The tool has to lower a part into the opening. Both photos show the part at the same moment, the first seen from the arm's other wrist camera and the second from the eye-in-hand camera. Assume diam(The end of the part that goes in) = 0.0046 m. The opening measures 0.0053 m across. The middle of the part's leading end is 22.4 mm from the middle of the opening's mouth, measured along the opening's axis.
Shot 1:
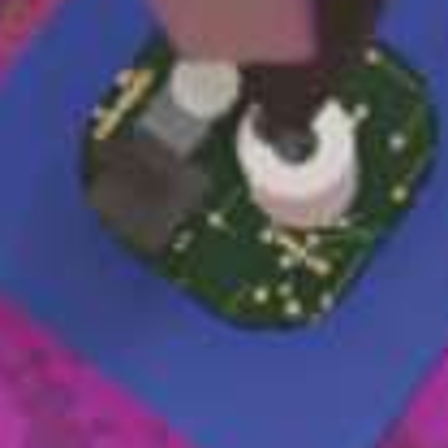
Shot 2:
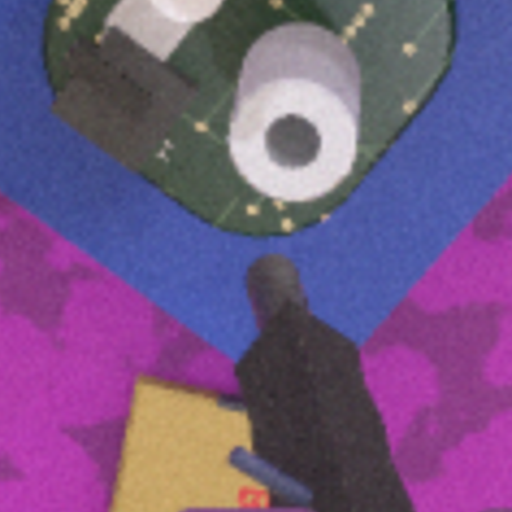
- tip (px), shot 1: (274, 124)
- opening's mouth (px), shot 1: (295, 141)
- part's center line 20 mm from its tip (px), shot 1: (300, 66)
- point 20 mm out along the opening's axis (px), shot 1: (282, 91)
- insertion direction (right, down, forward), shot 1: [-0.01, 0.19, 0.98]
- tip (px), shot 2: (271, 278)
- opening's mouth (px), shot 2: (292, 142)
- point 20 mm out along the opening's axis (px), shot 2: (280, 226)
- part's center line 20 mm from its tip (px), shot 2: (303, 383)
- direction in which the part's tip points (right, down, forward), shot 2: [-0.18, -0.50, 0.85]
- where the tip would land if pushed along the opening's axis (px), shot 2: (286, 180)
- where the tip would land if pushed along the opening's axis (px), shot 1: (289, 177)
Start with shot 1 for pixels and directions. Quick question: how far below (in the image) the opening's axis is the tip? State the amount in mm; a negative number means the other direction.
4
